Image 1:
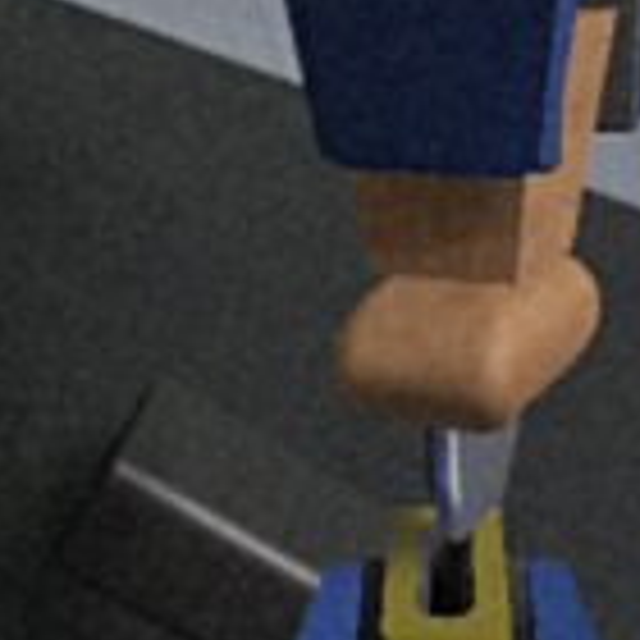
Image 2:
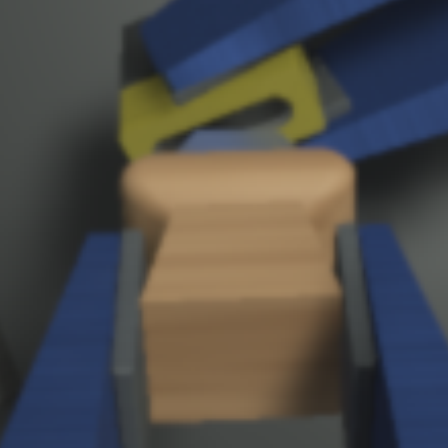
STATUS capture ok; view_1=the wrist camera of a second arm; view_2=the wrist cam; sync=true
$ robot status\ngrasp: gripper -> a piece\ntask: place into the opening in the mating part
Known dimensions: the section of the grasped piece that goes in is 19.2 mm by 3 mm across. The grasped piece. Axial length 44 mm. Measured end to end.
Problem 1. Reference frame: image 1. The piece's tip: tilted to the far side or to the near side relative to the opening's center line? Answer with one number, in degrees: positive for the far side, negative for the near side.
-3

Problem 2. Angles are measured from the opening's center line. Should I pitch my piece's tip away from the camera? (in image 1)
Yes.

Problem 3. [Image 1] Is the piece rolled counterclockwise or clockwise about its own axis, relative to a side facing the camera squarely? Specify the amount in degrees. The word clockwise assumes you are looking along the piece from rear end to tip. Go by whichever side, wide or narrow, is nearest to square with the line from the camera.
20 deg clockwise

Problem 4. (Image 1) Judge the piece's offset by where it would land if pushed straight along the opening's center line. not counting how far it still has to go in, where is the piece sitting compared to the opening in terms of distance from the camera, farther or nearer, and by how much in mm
nearer, 2.9 mm

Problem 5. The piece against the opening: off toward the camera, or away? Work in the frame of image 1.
toward the camera

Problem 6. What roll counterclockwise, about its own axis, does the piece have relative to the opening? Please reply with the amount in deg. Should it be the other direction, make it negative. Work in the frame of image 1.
-21
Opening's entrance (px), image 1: (445, 565)
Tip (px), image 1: (474, 516)
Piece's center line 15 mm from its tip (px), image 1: (474, 361)
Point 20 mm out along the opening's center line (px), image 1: (444, 368)
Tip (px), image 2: (236, 135)
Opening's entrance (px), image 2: (222, 132)
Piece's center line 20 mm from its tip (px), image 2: (239, 225)
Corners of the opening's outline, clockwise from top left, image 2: (156, 147), (280, 98), (289, 117), (166, 165)
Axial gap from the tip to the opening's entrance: 6.4 mm
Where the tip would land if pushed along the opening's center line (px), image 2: (233, 110)
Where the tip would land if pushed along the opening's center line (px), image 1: (474, 578)

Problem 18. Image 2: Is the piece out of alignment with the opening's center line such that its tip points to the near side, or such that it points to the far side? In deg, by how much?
1 deg to the near side
